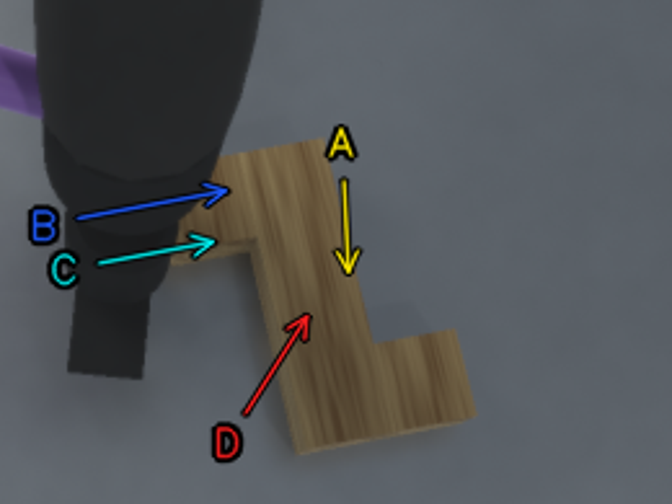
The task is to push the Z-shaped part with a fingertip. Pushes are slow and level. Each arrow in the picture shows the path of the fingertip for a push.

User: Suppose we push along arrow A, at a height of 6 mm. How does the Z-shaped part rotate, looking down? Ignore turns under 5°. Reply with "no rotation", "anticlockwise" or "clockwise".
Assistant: no rotation
